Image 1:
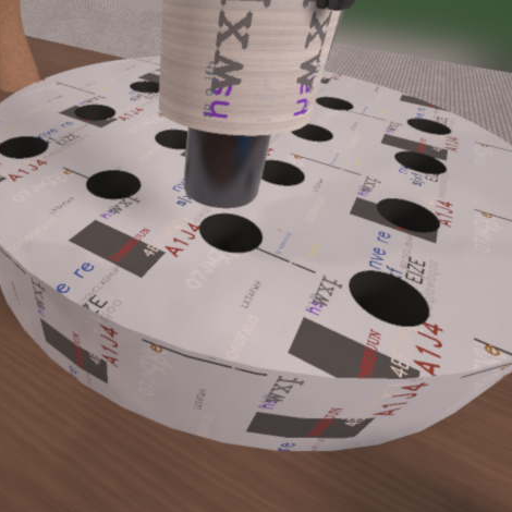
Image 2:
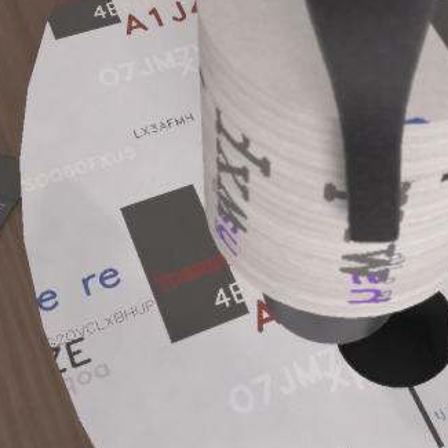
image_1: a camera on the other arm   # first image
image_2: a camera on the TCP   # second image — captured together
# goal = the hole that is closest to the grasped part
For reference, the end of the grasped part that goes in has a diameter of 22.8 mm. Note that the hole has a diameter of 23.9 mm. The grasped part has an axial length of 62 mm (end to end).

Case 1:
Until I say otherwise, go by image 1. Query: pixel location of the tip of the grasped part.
(219, 190)

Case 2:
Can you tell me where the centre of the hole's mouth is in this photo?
(230, 232)

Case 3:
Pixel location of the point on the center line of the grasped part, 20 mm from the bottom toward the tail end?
(229, 125)

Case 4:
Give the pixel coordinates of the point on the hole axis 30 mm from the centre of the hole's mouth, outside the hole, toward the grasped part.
(249, 159)

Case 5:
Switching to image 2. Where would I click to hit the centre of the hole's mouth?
(396, 327)

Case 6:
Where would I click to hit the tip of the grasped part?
(330, 284)

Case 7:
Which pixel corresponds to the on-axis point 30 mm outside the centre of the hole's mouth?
(418, 251)

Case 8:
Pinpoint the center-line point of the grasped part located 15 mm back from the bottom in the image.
(338, 232)

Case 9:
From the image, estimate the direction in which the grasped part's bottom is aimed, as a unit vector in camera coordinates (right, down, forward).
[-0.12, 0.64, 0.76]

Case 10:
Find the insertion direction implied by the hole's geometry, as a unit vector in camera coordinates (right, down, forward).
[-0.10, 0.57, 0.81]

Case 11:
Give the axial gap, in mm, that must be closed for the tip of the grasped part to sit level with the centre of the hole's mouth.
25 mm

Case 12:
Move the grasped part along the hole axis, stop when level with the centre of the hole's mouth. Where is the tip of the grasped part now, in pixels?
(321, 343)

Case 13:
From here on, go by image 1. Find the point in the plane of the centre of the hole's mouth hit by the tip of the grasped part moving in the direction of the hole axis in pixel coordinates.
(207, 249)

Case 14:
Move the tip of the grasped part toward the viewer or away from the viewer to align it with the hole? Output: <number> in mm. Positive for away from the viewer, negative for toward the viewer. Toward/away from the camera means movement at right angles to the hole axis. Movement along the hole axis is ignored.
13

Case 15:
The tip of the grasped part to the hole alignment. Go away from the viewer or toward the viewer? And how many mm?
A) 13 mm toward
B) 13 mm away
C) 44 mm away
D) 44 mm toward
B

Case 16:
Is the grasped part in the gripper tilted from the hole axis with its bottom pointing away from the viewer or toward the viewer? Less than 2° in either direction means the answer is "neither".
toward

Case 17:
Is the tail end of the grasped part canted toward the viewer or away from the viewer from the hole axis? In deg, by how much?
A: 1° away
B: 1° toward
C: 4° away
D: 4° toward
C

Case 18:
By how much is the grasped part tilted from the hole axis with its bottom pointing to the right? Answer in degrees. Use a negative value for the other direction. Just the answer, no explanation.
3

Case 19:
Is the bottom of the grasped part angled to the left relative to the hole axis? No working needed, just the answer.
no

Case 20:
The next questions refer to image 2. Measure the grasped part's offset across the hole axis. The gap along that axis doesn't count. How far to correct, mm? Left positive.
-13 mm
